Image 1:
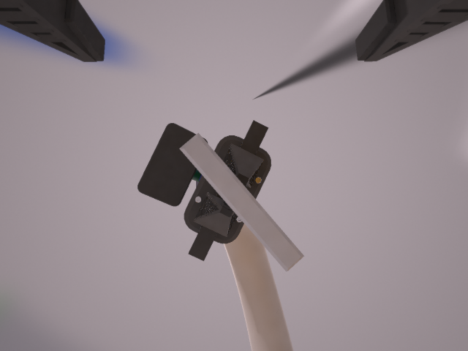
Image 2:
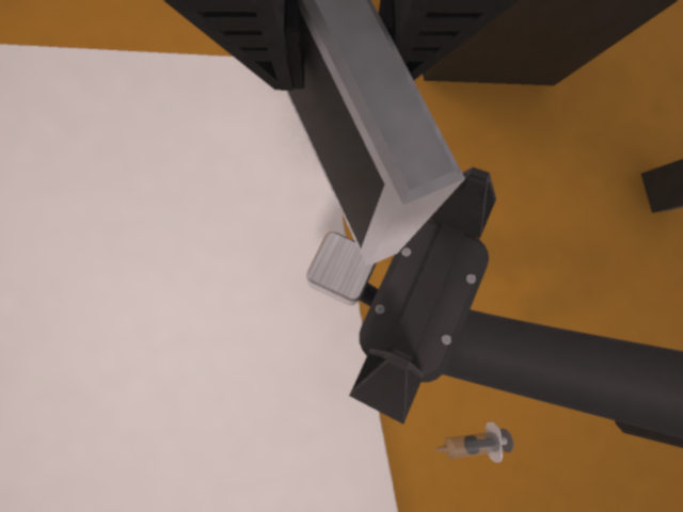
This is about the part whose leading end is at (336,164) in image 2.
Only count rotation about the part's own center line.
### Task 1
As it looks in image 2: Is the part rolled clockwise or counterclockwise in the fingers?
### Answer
counterclockwise

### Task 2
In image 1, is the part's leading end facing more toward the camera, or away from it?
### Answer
toward

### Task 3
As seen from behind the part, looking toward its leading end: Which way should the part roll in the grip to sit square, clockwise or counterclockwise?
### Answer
clockwise
